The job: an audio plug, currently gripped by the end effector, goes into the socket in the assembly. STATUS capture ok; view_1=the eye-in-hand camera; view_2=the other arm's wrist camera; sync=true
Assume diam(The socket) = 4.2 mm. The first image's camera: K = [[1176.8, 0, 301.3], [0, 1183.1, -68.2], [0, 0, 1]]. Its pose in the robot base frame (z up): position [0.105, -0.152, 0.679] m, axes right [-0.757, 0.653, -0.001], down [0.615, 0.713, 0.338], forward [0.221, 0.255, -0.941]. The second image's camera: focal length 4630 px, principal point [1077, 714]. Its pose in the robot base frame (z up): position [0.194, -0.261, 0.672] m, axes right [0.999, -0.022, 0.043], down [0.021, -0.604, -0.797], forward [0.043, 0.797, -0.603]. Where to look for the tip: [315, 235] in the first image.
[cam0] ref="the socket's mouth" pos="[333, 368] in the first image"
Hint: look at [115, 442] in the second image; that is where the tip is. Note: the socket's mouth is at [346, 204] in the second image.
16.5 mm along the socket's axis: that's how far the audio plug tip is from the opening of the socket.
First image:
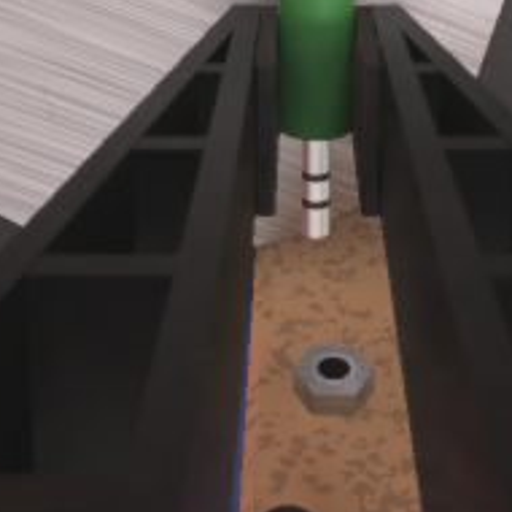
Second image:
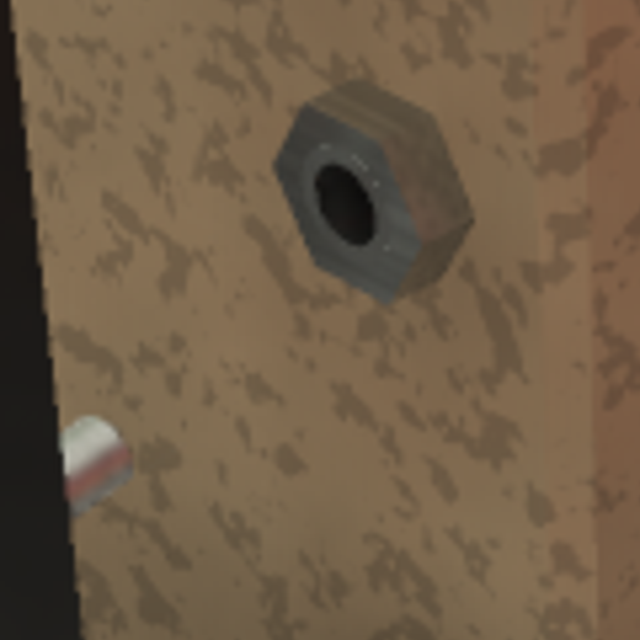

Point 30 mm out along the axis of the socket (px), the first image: [339, 157]
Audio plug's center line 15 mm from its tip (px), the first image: [315, 119]
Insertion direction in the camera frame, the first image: [-0.01, 0.94, 0.34]
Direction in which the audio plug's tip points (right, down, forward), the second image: [0.63, -0.56, 0.53]
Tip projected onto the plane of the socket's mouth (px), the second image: [387, 301]
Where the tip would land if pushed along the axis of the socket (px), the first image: [313, 345]
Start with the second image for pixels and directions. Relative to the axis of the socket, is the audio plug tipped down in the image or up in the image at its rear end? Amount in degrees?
7° down
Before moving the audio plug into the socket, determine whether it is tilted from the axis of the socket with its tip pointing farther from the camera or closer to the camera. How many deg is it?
5° closer
